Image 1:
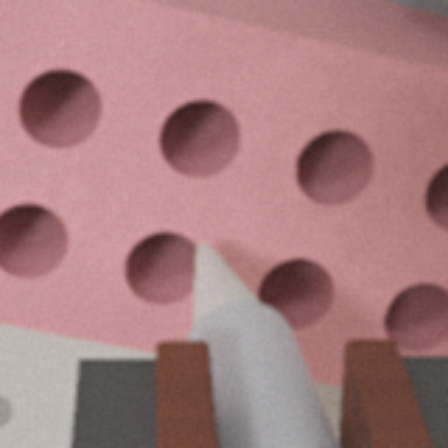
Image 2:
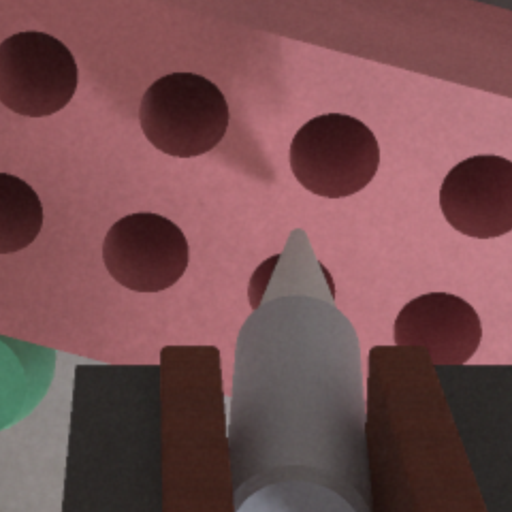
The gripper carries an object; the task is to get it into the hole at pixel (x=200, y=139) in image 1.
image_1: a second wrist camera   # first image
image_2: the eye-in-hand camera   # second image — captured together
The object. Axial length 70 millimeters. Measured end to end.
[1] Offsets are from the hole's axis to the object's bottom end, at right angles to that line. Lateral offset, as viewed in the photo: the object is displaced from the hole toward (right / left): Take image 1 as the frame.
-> Left
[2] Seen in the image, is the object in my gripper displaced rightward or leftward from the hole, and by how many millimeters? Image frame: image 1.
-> Leftward, 5.0 mm
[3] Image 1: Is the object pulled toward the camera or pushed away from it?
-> pushed
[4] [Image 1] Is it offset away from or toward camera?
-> Away
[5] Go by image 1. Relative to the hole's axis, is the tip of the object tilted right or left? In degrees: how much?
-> 0 degrees
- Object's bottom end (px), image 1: x=204, y=250
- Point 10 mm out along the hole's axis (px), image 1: x=209, y=160
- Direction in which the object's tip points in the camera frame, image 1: [-0.09, -0.30, 0.95]
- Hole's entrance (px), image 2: x=291, y=292
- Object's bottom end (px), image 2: x=298, y=236
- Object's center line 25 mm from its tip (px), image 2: x=297, y=319
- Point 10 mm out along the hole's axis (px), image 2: x=291, y=323
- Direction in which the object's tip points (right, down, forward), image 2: [0.09, -0.31, 0.95]
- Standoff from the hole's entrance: 11.2 mm
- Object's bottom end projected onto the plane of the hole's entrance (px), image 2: x=298, y=205
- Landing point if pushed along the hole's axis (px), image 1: x=195, y=222
